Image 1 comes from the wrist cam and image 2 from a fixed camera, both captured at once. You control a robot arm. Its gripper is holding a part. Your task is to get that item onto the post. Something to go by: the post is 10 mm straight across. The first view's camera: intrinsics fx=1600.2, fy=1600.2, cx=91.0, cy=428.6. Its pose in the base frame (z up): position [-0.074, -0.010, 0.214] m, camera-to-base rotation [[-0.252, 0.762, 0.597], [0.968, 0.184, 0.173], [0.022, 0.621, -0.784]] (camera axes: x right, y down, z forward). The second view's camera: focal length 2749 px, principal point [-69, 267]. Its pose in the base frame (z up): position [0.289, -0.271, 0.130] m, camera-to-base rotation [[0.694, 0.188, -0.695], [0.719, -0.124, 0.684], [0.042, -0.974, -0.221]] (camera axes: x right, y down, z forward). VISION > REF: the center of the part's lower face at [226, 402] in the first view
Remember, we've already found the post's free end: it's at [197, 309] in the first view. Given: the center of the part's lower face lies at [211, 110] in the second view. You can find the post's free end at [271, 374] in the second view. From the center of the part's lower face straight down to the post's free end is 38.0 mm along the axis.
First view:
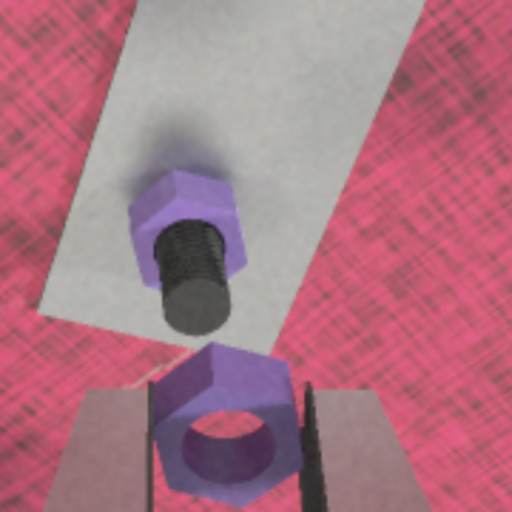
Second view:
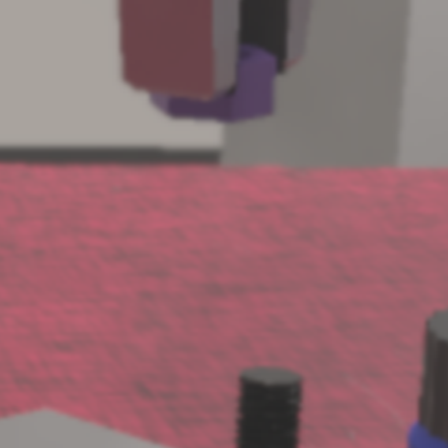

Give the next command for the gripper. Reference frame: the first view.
Tilt the part's rear end 3° right, pivoting on its leading end. Move the part 2 mm left and 12 mm away from the camera. Then push it straight on.
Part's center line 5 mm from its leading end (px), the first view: [227, 428]
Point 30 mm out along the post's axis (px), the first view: [215, 443]
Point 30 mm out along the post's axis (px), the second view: [285, 175]
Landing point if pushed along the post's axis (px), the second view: [194, 360]
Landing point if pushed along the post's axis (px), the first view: [201, 232]
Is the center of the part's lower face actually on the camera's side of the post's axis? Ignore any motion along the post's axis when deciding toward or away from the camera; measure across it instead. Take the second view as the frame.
No
